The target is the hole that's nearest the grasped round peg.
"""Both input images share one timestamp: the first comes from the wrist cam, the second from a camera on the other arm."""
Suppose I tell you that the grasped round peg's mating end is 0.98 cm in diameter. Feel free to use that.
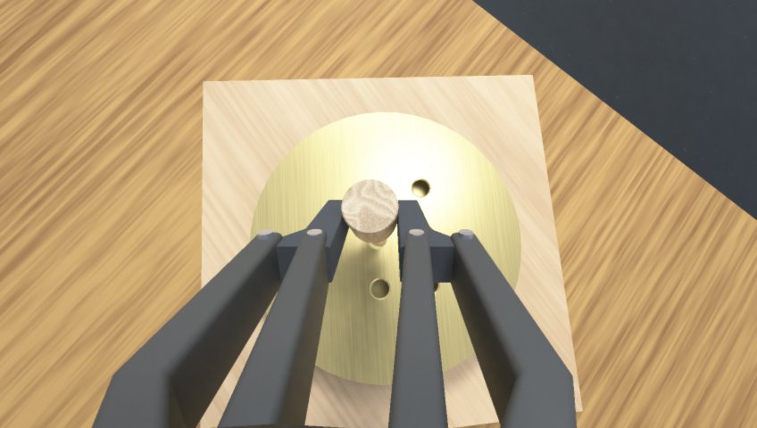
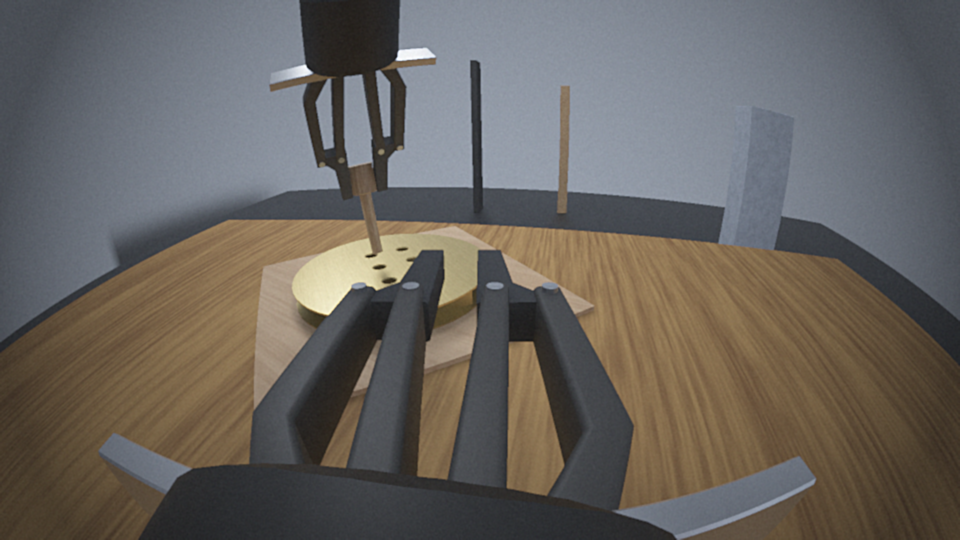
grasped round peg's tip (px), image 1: (377, 238)
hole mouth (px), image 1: (376, 238)
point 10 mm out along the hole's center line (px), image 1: (377, 237)
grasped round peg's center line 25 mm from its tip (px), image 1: (376, 231)
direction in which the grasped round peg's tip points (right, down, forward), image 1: [0.00, 0.22, 0.98]
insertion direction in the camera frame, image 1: [-0.08, 0.14, 0.99]
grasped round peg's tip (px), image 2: (377, 252)
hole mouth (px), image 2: (379, 266)
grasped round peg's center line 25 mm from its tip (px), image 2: (371, 224)
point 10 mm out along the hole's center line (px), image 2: (378, 256)
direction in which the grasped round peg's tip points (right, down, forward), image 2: [0.13, 0.92, 0.38]
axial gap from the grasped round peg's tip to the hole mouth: 15 mm
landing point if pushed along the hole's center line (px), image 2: (379, 267)
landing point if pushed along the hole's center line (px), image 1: (376, 240)
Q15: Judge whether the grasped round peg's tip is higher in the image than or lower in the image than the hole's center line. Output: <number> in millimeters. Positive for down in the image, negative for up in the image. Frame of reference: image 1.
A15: +1
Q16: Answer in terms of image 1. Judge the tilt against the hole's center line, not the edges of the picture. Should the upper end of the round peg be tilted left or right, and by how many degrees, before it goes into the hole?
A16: Right, 5 degrees
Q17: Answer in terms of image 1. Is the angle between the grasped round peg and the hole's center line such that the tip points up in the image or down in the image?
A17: down
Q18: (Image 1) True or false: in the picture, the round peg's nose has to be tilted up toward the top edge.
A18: True
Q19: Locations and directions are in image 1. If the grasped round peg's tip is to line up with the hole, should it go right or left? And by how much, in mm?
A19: 0 mm
